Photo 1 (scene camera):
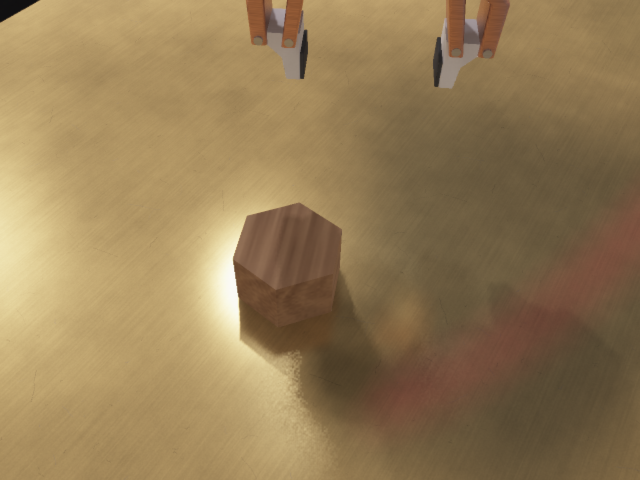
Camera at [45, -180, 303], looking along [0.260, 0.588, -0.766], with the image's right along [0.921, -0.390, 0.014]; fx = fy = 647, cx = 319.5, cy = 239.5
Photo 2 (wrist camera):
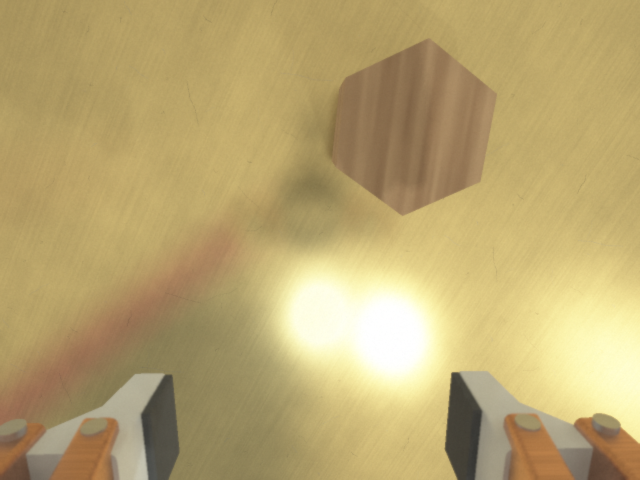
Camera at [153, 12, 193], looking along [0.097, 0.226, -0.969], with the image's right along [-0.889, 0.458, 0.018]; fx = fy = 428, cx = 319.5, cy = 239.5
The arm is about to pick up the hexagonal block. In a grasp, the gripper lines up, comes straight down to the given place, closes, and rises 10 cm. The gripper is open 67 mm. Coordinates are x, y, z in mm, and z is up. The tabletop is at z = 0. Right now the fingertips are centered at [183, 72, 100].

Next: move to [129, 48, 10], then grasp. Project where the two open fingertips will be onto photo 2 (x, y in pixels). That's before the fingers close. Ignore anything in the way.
[320, 183] and [476, 183]

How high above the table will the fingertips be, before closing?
10 mm

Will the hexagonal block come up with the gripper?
Yes.

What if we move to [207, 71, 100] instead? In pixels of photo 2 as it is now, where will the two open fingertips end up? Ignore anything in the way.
[94, 448] and [360, 445]

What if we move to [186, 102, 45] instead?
[254, 383] and [426, 381]
